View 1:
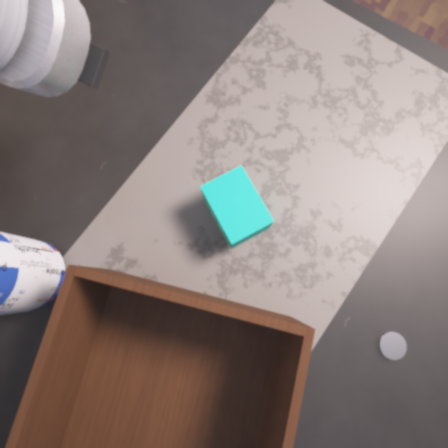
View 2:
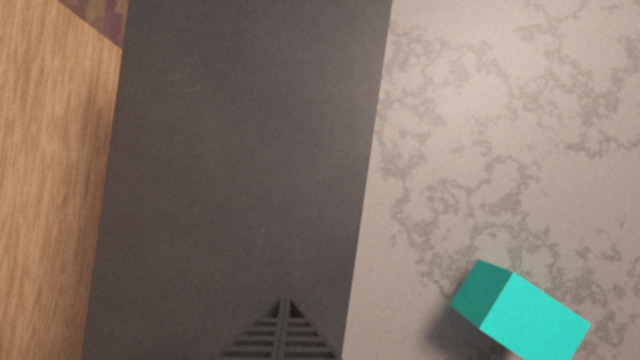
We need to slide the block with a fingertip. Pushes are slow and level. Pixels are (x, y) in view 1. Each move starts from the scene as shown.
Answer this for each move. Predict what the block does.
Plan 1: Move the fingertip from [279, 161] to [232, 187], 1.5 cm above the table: It slides, and turns counterclockwise by about 35° (seen from above).
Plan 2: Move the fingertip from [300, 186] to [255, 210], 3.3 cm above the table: It slides, and turns clockwise by about 30° (seen from above).
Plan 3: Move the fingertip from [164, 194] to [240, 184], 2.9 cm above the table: It slides, and turns clockwise by about 45° (seen from above).
